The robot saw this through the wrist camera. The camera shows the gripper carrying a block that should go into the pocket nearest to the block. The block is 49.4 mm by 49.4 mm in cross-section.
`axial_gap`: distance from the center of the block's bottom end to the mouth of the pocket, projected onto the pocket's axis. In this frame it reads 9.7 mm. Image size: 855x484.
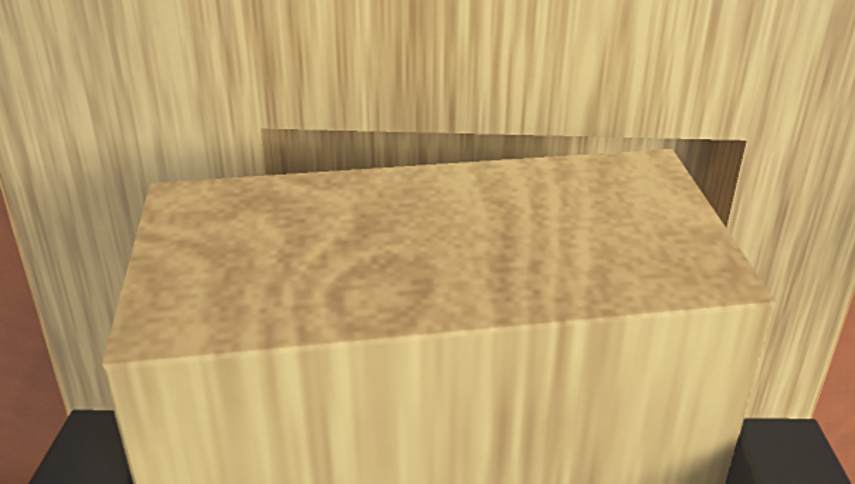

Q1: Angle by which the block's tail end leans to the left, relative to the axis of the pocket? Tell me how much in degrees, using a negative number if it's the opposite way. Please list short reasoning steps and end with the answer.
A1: Leading end at [422, 353]
10 mm back along its center line: [434, 426]
If it were straight, that would be at [418, 426]
The difference has a component of 15.1 px to the right
At about 10.04 px/mm, that's 15.1 / 10.04 = 1.5 mm
Its tail end leans asin(1.5 / 10) = 9° that way, so its leading end points to the left
=> -9
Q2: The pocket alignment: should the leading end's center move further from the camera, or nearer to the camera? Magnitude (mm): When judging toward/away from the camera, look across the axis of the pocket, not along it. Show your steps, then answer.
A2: Leading end at [422, 353], pocket at [493, 317]
Gap along the axis ≈ 9.7 mm
Pushed straight in, it lands at [425, 294]
Its miss has a component of 23.1 px nearer to the camera
Scale that way ≈ 6.34 px/mm
Offset = 23.1 / 6.34 = 3.6 mm
=> Further, 3.6 mm
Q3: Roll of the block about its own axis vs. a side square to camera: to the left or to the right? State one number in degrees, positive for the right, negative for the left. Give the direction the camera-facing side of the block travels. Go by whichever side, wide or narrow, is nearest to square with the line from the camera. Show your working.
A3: Across its leading end, its midline runs from [189, 376] to [639, 332]
Square to the camera, that would run from [194, 394] to [640, 314]
So it's rolled about 6° to the right
=> 6
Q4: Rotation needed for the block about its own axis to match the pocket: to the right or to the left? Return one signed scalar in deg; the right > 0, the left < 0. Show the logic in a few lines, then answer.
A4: Across its leading end, its midline runs from [189, 376] to [639, 332]
Matched to the pocket, that would run from [189, 374] to [638, 334]
So it's rolled about 0°
=> 0
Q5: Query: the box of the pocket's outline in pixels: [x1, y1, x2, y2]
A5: [260, 128, 746, 463]
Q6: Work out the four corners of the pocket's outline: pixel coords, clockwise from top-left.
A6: [260, 128], [746, 140], [672, 463], [294, 456]
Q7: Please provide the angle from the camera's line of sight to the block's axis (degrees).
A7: 45 degrees
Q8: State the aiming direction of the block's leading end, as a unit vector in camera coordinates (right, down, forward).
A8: [-0.15, -0.52, 0.84]
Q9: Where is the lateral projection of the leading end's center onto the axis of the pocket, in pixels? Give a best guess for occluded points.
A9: [496, 377]
